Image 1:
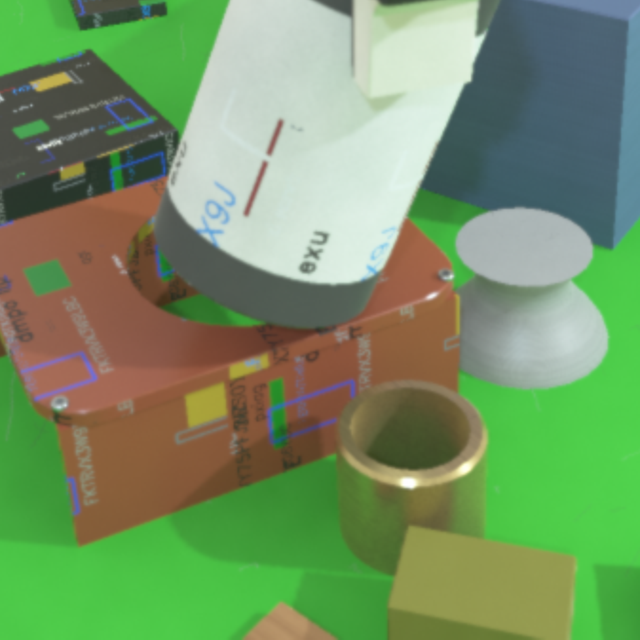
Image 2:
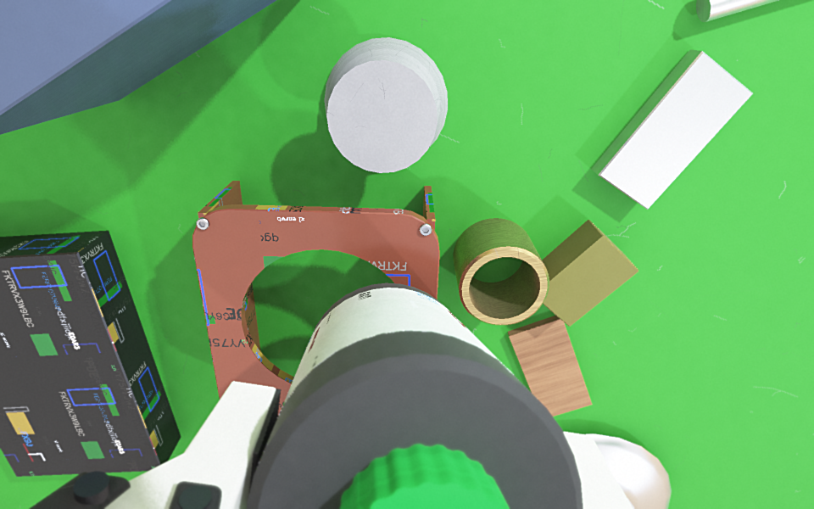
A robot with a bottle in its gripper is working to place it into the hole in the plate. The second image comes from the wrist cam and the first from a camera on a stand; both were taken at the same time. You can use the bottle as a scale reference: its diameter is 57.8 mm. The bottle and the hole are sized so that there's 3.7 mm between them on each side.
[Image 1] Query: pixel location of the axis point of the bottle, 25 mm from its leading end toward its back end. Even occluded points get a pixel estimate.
(291, 178)
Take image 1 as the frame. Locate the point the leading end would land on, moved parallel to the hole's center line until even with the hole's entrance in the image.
(263, 304)
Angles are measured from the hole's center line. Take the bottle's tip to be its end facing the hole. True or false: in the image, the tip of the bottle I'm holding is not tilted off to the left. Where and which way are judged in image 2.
False
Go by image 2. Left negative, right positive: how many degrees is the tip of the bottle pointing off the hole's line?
-2°
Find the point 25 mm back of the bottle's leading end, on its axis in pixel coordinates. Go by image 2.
(391, 383)
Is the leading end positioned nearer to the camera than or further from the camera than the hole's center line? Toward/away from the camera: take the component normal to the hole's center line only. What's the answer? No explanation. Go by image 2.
further
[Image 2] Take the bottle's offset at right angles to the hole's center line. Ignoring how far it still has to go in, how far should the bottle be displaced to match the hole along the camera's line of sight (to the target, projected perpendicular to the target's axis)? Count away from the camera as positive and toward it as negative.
-2 mm
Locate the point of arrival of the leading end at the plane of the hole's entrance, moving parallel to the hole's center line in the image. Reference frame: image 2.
(388, 339)
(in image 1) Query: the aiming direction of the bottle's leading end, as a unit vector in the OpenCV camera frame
[-0.29, 0.87, 0.40]
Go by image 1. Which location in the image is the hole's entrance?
(243, 250)
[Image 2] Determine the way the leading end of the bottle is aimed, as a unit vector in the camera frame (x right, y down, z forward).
[-0.10, -0.07, 0.99]
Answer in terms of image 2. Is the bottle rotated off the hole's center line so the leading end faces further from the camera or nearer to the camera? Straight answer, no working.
further
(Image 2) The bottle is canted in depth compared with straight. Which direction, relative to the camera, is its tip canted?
Away from the camera
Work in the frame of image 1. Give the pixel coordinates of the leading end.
(259, 261)
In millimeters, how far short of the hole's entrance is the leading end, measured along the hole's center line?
14 mm
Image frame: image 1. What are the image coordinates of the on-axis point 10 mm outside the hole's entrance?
(241, 220)
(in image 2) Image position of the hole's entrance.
(326, 326)
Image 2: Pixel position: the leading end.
(387, 361)
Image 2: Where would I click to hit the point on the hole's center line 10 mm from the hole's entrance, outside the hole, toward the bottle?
(322, 341)
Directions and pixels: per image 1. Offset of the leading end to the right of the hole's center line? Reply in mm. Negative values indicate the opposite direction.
+4
